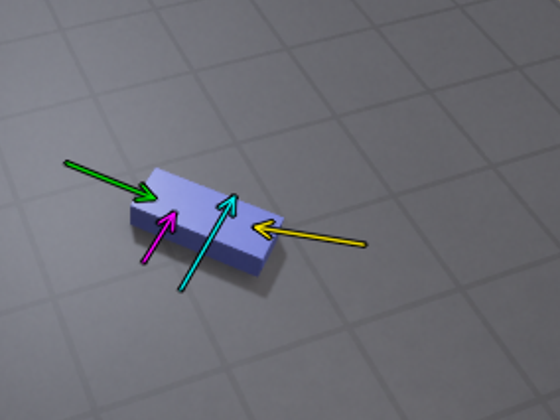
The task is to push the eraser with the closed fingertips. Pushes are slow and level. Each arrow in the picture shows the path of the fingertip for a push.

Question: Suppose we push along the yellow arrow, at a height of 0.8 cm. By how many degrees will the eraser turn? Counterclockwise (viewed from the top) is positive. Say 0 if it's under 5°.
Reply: 0
